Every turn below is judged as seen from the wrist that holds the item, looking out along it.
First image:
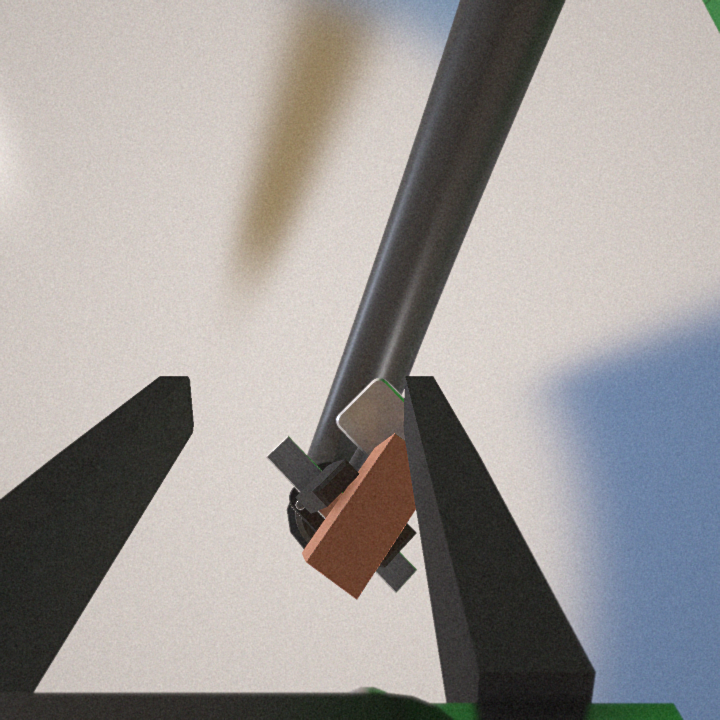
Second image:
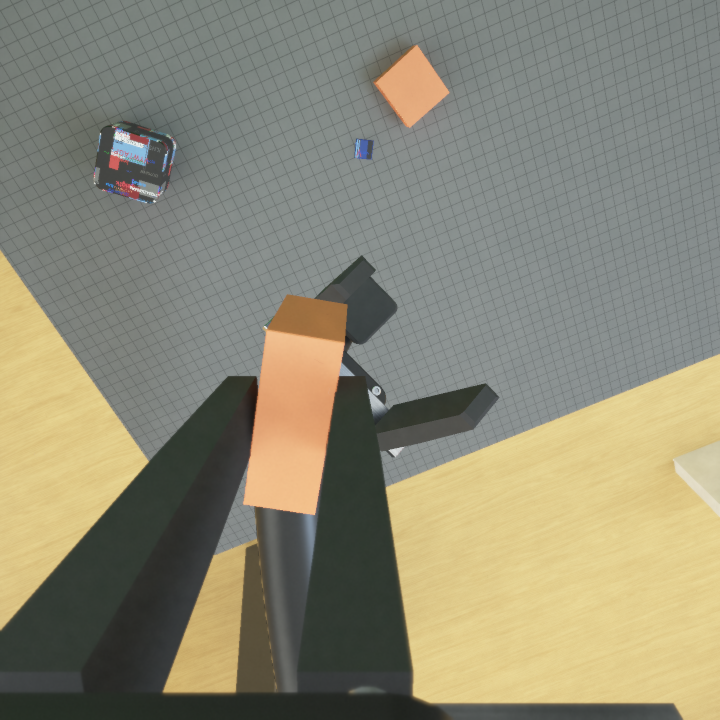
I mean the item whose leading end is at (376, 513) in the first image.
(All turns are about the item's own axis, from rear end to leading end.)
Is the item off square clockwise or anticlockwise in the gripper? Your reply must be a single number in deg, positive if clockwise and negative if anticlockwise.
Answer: 10

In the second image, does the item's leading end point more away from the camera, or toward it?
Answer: Away

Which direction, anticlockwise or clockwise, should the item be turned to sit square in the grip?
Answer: Anticlockwise
